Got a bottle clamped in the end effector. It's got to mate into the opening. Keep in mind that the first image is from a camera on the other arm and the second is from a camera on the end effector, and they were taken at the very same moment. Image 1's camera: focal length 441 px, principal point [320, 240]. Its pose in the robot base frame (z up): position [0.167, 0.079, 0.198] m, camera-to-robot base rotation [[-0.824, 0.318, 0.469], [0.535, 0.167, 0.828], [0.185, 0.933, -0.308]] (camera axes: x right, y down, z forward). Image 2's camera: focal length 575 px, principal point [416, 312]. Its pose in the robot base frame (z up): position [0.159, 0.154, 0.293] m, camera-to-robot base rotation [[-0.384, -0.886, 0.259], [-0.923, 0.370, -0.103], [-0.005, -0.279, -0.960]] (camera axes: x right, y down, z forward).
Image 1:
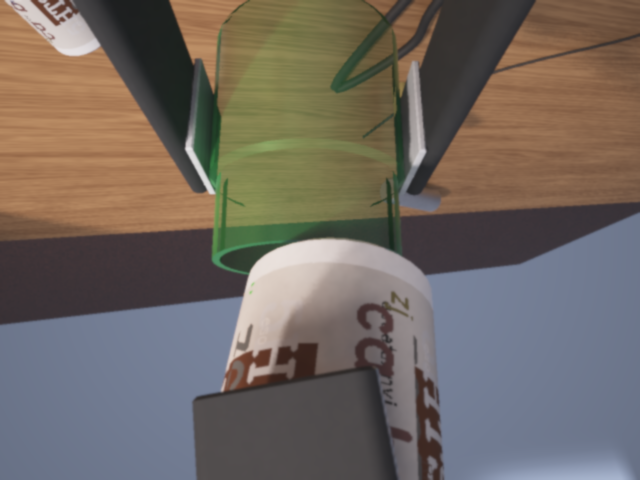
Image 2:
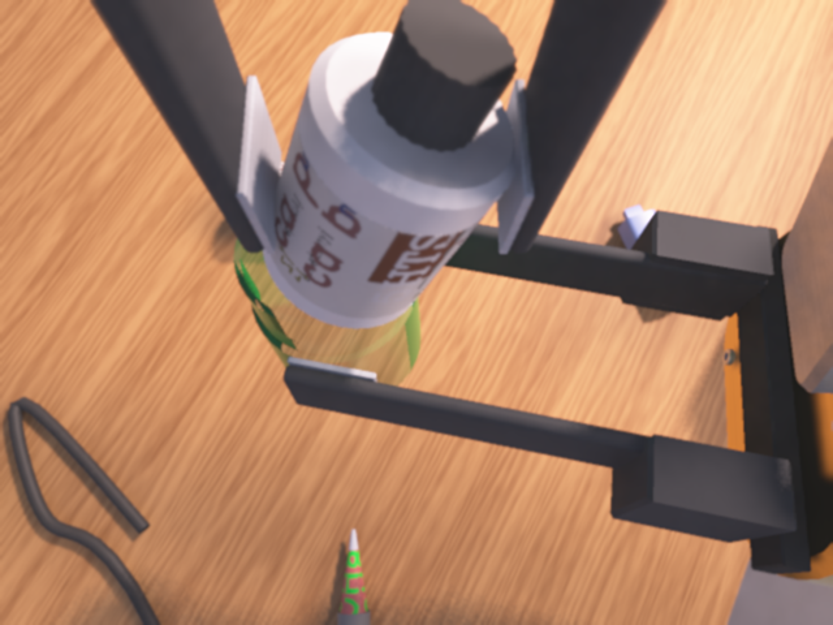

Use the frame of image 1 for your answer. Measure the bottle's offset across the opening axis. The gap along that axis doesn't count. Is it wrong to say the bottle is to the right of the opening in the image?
No
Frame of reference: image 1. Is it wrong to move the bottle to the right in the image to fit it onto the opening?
Yes
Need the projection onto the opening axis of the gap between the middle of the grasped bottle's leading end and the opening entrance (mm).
6.4 mm
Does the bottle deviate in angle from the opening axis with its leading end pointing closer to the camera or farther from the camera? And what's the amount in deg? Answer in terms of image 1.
farther, 24°
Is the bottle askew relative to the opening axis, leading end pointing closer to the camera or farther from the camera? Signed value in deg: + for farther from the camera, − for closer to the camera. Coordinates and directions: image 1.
24
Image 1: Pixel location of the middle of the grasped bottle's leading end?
[339, 287]
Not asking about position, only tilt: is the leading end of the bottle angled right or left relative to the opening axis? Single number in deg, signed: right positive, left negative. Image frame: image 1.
6
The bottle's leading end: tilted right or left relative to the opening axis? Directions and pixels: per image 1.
right
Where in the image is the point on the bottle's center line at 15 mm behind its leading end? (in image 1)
[332, 362]
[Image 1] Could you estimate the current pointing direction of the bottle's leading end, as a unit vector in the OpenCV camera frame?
[0.10, -0.78, 0.62]
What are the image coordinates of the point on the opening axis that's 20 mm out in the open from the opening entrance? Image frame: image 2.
[301, 189]
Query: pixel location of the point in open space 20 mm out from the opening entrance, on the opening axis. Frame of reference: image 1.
[307, 361]
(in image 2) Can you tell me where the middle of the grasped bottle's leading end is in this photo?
[343, 258]
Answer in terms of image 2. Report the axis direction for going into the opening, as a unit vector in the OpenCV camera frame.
[0.04, 0.45, 0.89]
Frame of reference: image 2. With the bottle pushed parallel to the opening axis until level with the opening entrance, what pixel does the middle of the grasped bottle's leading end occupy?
[348, 274]
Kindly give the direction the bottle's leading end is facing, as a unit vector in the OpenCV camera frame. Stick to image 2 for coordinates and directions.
[-0.38, 0.45, 0.81]
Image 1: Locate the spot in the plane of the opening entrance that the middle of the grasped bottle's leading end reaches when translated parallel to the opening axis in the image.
[338, 254]
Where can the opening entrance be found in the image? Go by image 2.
[320, 246]
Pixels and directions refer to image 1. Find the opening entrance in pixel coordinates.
[307, 263]
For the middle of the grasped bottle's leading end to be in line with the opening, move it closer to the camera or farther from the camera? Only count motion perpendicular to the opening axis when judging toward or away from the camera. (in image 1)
farther
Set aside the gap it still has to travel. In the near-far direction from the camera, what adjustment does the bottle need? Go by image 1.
Move it farther from the camera.
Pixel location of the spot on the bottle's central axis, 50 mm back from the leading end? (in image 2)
[445, 70]
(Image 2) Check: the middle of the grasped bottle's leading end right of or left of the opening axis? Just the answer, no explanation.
right
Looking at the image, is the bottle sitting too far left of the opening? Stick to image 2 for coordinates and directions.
No
